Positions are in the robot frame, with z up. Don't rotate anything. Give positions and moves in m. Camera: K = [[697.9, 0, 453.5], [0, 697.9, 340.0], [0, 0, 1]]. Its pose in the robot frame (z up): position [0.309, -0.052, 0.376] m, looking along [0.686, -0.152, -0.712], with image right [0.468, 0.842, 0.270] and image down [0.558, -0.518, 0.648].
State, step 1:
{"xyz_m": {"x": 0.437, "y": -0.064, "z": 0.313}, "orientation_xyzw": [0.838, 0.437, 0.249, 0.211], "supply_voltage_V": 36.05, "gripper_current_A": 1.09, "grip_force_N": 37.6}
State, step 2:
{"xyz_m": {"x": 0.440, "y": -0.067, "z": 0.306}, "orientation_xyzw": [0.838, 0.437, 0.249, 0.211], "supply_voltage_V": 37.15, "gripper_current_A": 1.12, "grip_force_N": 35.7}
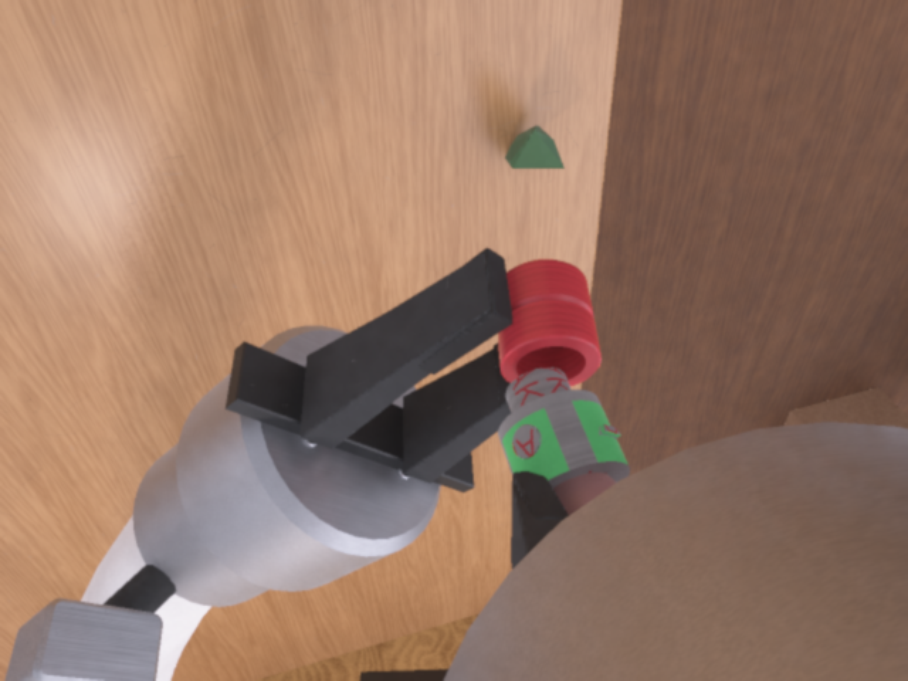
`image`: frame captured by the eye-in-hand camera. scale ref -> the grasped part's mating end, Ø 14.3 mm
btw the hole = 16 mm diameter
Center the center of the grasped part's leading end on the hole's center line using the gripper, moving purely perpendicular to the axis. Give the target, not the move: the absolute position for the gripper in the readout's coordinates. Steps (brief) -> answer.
Now at {"x": 0.440, "y": -0.067, "z": 0.306}
Move by {"x": 0.000, "y": 0.004, "z": 0.001}
x: 0.440 + 0.000 = 0.440
y: -0.067 + 0.004 = -0.063
z: 0.306 + 0.001 = 0.307
Answer: {"x": 0.440, "y": -0.063, "z": 0.307}

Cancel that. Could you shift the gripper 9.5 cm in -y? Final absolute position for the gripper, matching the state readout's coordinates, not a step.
{"x": 0.440, "y": -0.162, "z": 0.306}
